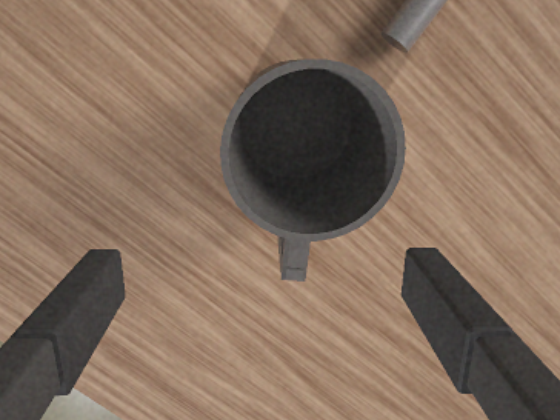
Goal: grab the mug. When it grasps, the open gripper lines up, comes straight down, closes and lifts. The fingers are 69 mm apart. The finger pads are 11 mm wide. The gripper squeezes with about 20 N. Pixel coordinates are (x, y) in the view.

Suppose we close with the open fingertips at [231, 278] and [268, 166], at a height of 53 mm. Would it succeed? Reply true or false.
true
